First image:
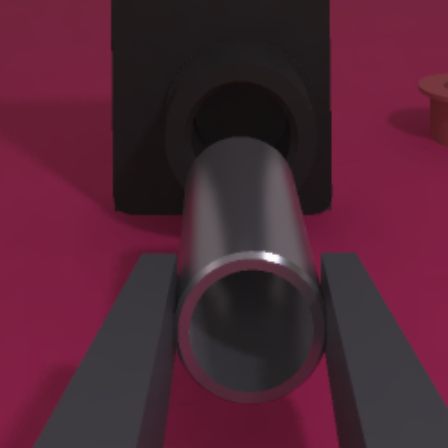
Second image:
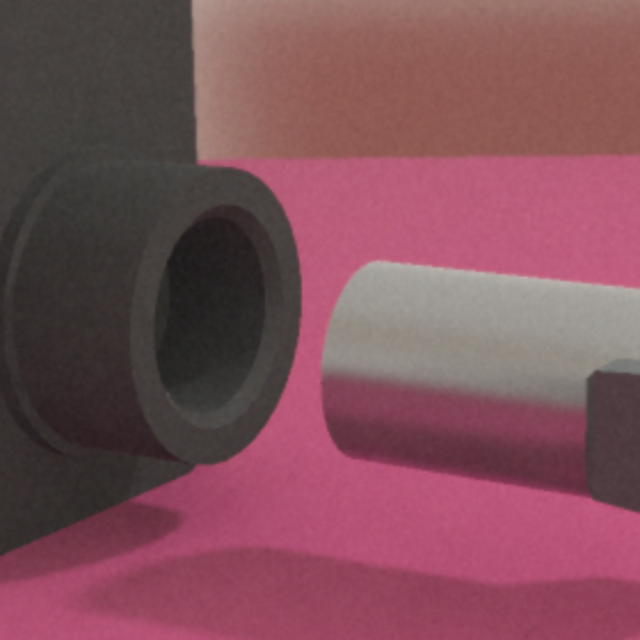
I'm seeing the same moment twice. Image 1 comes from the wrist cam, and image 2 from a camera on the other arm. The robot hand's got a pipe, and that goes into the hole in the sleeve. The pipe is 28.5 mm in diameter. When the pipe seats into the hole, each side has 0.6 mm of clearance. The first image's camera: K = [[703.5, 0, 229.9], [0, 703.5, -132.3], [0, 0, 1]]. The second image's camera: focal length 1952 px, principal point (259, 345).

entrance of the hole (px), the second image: (221, 317)
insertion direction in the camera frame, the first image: [0.02, 0.00, 1.00]
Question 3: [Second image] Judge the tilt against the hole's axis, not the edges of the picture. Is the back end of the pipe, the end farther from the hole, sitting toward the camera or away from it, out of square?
Away from it
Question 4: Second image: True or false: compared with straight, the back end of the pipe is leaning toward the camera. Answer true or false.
false
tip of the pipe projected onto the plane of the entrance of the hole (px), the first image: (240, 151)
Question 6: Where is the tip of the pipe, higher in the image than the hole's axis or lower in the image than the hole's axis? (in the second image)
lower
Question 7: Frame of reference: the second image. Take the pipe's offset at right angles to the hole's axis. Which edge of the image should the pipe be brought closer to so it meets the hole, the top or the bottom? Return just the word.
top
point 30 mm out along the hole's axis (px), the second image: (395, 337)
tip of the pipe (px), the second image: (369, 360)
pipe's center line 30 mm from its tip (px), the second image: (565, 387)
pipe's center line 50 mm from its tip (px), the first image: (250, 319)
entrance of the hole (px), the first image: (240, 138)
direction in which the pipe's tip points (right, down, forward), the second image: [-0.86, -0.12, 0.50]
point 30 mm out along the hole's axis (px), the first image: (240, 184)
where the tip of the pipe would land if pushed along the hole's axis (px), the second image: (221, 341)
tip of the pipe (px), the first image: (239, 191)
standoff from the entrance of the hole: 26 mm
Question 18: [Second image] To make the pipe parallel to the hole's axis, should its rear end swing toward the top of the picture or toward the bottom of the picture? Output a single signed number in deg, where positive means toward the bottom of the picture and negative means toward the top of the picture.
-1
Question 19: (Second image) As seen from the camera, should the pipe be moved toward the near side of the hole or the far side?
near
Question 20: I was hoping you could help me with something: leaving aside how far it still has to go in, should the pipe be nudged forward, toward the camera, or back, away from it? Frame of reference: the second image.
forward
